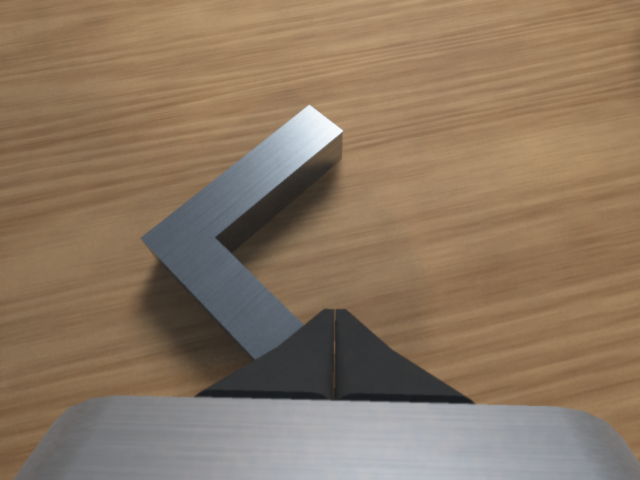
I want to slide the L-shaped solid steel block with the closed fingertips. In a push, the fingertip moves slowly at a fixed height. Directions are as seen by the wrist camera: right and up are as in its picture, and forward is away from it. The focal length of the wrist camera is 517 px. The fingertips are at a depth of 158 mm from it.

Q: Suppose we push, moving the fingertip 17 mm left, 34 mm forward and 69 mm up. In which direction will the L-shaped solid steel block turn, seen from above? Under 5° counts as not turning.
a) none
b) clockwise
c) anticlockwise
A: c

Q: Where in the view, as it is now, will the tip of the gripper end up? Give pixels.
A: [287, 117]

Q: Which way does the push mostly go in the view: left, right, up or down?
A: up
